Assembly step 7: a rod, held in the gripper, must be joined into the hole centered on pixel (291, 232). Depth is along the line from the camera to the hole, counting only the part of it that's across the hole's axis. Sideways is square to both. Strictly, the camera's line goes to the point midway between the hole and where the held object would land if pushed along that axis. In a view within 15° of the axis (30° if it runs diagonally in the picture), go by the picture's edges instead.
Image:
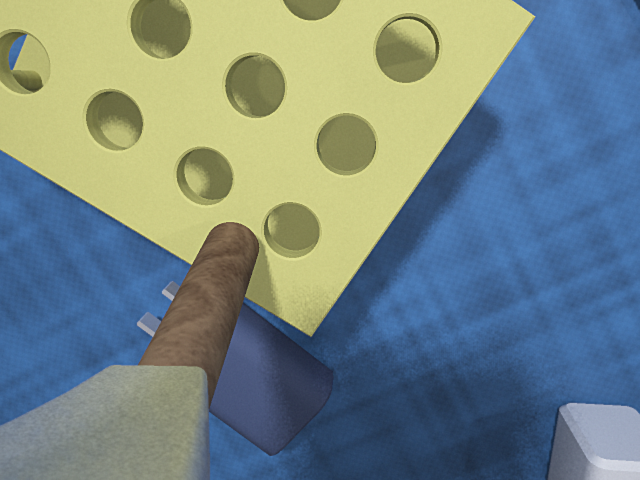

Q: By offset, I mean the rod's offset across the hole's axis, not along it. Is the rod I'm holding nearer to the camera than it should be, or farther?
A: It's farther than it should be.

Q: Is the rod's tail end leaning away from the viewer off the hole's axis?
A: Yes

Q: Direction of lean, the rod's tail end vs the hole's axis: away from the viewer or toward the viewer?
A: Away

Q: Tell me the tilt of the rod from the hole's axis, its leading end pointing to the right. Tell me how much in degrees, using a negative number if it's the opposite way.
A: -6

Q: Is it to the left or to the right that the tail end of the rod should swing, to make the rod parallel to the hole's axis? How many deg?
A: 6° left

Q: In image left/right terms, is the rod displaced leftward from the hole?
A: Yes
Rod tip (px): [232, 246]
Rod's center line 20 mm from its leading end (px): [210, 299]
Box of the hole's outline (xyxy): [263, 204, 319, 258]
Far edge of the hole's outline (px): [277, 254]
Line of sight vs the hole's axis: 18°
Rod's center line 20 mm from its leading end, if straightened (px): [204, 283]
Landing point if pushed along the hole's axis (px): [237, 239]
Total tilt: 9°
